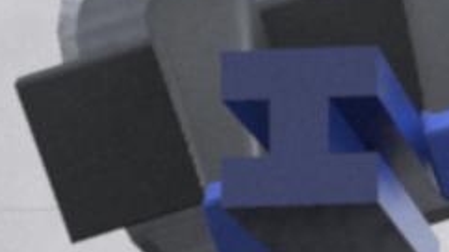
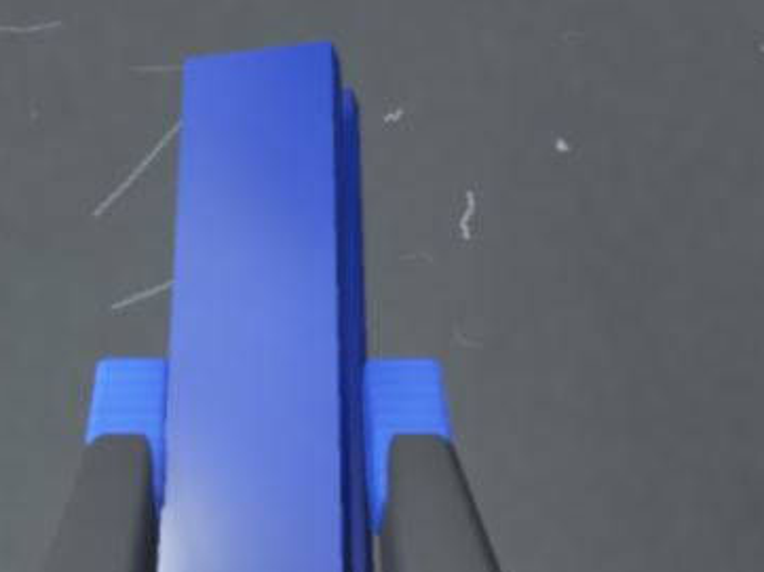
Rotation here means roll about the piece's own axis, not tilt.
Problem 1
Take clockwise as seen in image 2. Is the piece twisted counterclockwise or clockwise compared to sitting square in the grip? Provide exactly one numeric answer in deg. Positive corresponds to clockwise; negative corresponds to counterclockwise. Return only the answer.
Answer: -16
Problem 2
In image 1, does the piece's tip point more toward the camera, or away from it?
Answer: Toward
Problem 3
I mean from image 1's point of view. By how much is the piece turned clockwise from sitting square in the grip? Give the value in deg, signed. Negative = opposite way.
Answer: 16
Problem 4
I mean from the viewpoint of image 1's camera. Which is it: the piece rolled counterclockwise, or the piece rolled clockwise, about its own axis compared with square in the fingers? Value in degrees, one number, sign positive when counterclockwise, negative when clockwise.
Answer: -16
